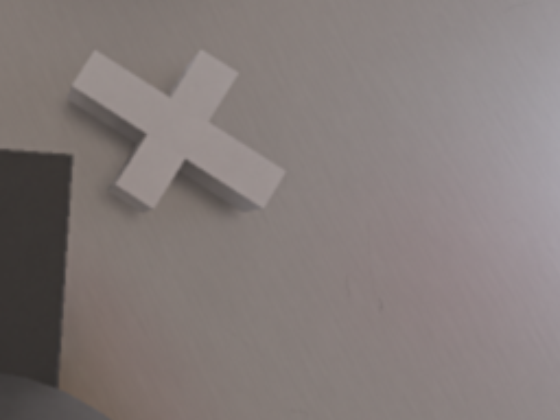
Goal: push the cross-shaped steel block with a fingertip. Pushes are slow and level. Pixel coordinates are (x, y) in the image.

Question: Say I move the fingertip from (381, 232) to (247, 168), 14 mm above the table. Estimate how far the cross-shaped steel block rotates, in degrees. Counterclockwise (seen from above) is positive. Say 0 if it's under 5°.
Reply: 0
